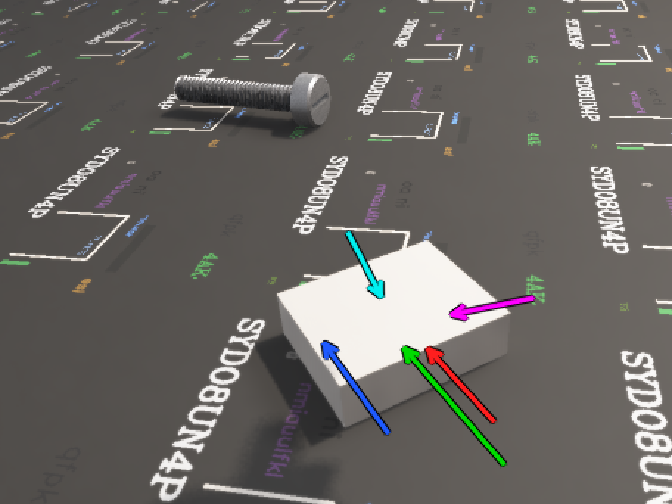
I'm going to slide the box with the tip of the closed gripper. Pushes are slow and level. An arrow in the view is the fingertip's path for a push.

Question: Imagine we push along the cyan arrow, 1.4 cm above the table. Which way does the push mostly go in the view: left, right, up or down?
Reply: down

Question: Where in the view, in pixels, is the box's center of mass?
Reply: (390, 323)

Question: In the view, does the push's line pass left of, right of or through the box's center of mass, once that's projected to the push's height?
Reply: Through it

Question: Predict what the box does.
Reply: It slides along with almost no turn.
